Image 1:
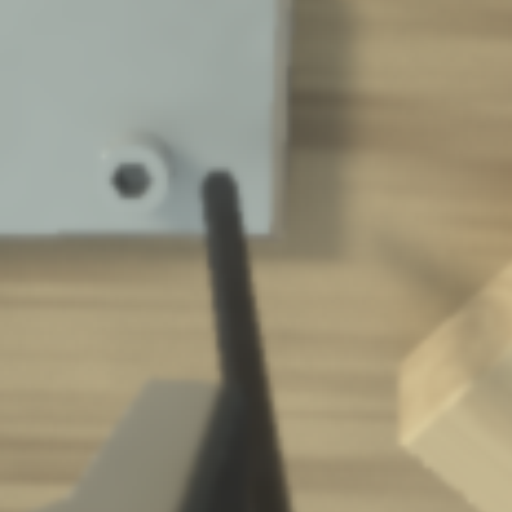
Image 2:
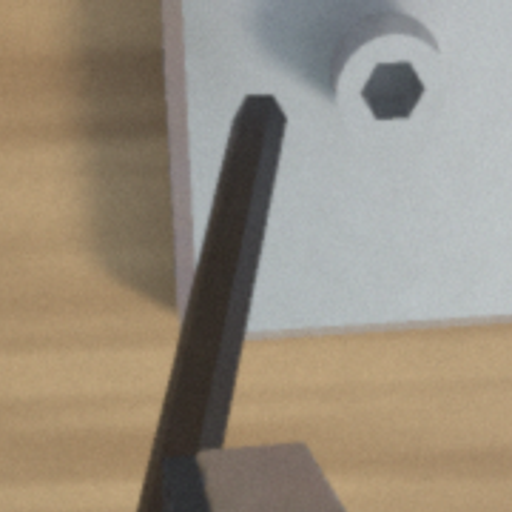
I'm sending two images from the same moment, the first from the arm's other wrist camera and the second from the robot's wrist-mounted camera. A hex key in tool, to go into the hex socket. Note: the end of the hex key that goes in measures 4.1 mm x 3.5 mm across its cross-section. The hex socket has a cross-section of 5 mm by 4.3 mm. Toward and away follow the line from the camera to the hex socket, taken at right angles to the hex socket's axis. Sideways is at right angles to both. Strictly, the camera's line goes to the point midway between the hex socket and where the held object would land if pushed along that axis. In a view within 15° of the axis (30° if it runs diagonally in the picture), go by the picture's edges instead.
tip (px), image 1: (218,183)
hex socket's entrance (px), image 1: (131,180)
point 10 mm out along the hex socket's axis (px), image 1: (116,215)
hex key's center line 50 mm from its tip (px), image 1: (248,403)
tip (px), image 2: (260,117)
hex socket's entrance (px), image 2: (392,91)
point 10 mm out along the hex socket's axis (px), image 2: (409,141)
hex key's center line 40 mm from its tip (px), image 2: (204,369)
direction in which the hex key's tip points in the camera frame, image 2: [0.12, -0.63, 0.77]
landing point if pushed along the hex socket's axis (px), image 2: (258,106)
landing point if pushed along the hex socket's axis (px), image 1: (221,176)
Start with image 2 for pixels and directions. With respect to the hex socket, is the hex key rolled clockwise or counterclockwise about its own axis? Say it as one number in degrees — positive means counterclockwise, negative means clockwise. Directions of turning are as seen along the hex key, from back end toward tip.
-1
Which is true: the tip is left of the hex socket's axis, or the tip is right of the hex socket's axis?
left
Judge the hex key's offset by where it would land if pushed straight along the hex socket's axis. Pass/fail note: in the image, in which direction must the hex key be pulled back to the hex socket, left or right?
Right
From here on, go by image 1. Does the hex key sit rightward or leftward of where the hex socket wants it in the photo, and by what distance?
Rightward, 9.3 mm
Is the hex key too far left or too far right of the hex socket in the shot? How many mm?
Right, 9.3 mm
